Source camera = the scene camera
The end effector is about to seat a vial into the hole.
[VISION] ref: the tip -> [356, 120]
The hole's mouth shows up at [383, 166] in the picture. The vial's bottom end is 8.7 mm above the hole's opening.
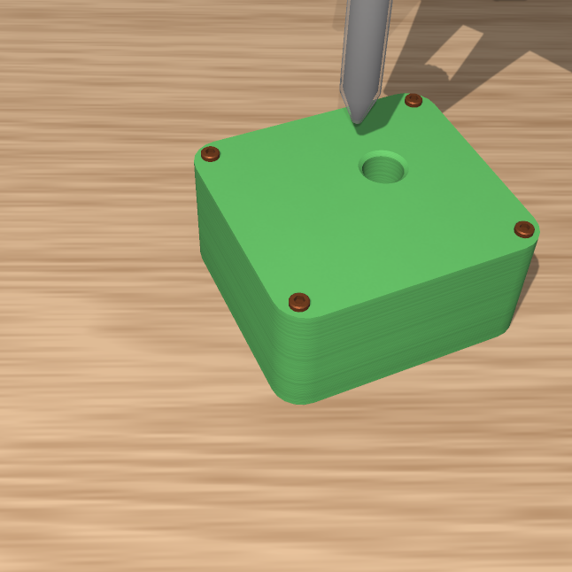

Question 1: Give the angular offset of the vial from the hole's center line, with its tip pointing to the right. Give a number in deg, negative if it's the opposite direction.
0

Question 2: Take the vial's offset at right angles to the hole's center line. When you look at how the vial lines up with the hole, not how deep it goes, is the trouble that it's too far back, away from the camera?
Yes

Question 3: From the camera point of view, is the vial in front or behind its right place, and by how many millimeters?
Behind, 7.9 mm

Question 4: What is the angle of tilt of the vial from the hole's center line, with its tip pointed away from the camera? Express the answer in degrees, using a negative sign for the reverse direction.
0
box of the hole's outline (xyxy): [362, 152, 404, 180]
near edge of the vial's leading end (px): [356, 123]
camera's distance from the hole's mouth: 26.0 cm
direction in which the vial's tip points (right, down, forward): [-0.04, 0.64, 0.77]
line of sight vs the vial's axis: 53°
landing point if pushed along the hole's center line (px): [354, 145]
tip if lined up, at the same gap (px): [386, 141]
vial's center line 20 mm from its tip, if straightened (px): [363, 58]
